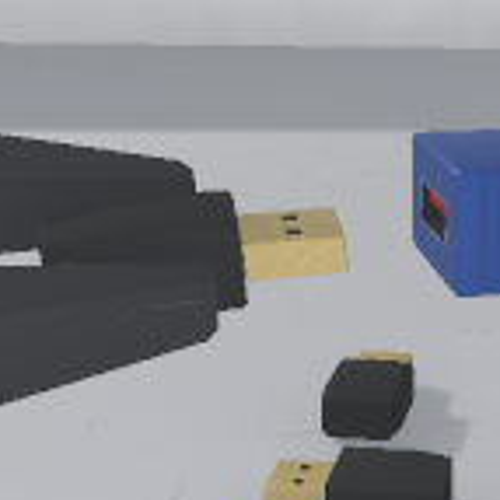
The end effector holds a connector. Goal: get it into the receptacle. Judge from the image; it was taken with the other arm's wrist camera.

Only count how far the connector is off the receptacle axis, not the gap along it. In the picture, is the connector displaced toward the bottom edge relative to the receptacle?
Yes
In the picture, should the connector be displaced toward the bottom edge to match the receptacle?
No
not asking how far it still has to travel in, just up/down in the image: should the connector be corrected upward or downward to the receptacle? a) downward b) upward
b
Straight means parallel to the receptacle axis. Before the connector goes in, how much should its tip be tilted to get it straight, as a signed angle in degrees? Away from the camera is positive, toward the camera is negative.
+3.9°
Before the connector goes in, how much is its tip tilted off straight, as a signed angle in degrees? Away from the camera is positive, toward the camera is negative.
-3.9°
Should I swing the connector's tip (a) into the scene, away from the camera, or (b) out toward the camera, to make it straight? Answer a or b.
a
